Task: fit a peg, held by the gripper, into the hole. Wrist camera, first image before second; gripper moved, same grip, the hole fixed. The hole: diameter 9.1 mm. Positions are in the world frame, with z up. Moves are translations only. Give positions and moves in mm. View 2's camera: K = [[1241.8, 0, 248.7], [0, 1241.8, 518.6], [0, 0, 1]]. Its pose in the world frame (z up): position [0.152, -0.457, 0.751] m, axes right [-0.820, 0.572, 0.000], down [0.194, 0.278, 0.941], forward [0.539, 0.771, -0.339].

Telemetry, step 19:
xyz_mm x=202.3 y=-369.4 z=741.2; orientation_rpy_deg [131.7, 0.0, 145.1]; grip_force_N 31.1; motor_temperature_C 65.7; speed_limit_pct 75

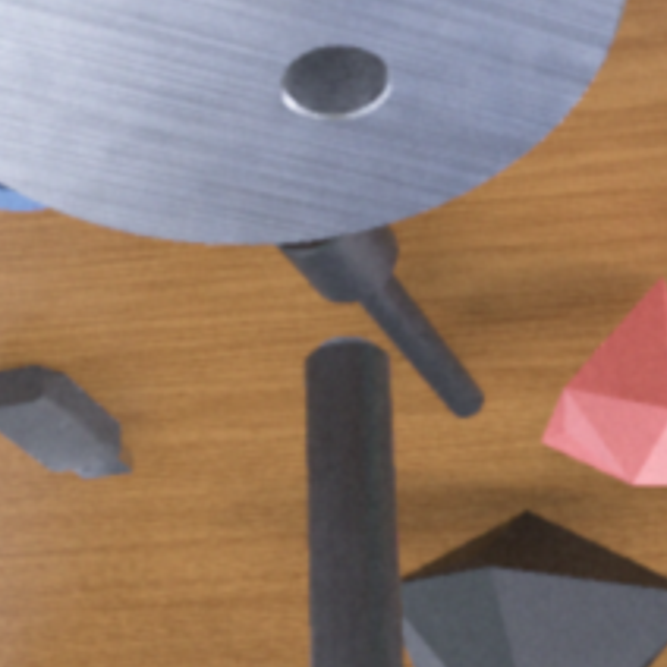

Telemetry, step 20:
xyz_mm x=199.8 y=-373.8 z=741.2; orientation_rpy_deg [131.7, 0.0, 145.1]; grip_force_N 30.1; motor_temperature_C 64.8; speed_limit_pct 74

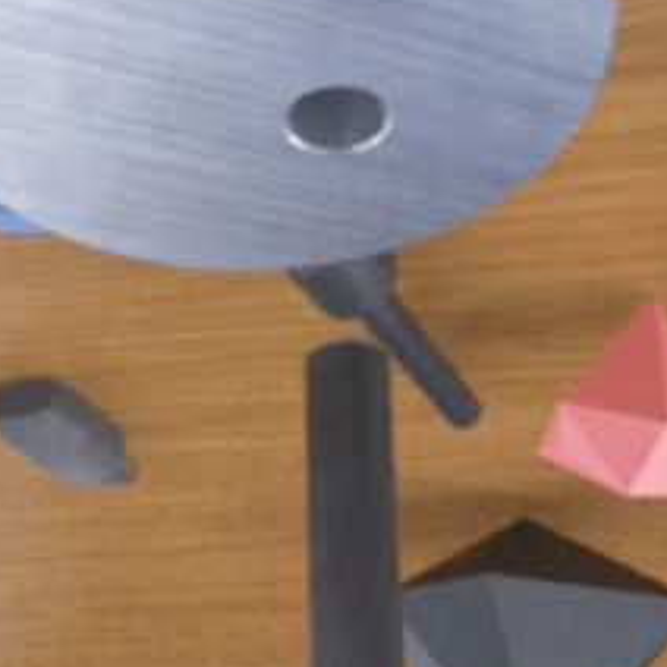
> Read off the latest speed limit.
74%
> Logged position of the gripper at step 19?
x=202.3 y=-369.4 z=741.2
